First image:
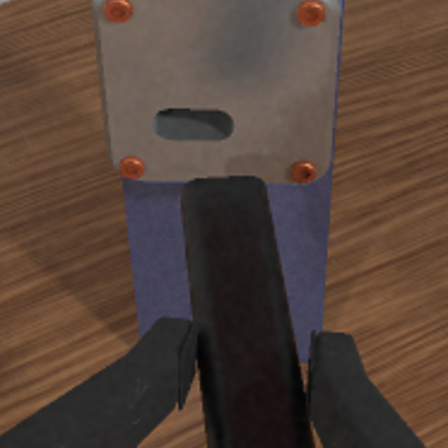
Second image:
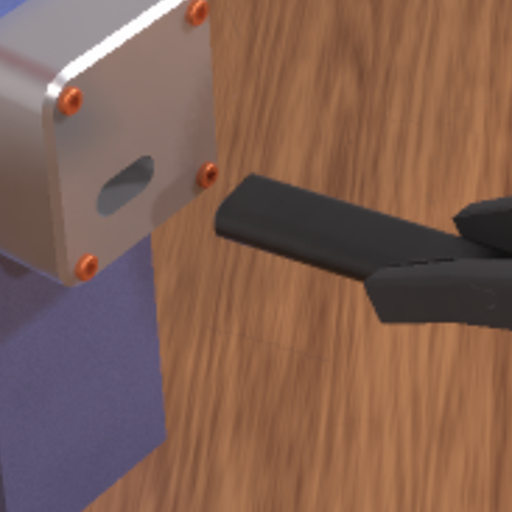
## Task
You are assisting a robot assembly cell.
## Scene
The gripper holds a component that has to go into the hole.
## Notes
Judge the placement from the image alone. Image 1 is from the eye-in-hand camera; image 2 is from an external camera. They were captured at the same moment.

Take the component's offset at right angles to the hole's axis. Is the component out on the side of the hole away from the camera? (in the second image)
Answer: Yes

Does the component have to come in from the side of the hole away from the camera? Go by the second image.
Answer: Yes

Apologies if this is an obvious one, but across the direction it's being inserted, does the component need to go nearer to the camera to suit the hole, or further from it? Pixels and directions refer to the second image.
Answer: nearer

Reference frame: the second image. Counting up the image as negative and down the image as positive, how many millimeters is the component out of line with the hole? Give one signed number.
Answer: -5.5 mm

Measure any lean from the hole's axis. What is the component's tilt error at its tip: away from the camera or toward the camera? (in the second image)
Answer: The tip is off by 7° toward the camera.

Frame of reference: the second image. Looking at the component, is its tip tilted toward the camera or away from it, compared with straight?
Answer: toward

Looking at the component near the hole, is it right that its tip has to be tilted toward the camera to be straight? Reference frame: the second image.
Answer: No

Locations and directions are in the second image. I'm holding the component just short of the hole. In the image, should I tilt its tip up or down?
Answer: Up
